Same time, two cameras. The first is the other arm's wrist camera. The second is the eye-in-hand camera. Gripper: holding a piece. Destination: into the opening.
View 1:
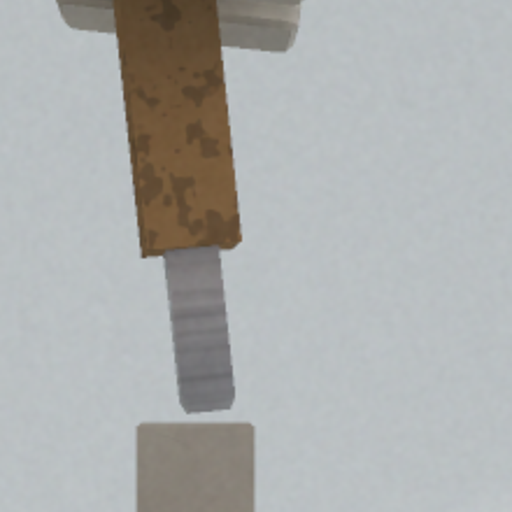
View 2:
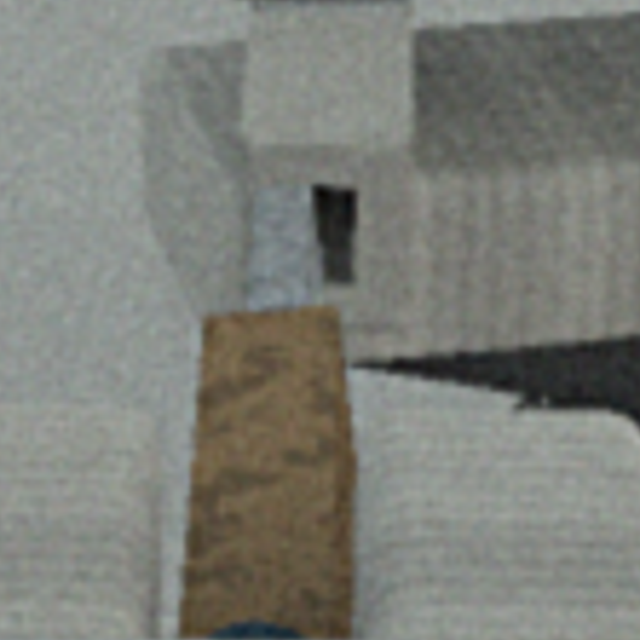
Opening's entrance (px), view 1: [195, 422]
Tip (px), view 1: [208, 411]
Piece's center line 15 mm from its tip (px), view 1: [186, 205]
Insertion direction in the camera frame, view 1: [0.00, 1.00, 0.05]
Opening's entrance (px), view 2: [324, 236]
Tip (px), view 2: [289, 220]
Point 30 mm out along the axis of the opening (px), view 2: [307, 639]
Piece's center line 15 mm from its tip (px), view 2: [279, 441]
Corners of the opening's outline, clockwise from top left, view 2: [293, 184], [357, 186], [354, 286], [291, 285]
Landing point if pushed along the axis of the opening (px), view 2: [290, 212]
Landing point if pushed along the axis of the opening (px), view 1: [208, 422]
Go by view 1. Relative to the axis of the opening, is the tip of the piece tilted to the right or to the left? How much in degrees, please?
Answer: 6.3° right
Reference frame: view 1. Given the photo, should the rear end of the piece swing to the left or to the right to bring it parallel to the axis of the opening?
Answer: Right
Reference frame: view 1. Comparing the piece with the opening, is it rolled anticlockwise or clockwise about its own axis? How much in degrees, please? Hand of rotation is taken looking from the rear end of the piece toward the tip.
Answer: 7.2° anticlockwise
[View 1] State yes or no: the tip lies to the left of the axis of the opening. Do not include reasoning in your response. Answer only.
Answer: No
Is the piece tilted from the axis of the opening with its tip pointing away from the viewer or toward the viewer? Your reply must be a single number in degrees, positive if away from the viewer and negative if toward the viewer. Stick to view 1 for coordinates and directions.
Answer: +0.2
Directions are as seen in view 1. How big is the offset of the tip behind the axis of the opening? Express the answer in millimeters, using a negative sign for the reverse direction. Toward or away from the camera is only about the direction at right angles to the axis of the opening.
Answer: +1.3
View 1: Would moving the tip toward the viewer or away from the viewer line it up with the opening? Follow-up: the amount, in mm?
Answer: 1.3 mm toward
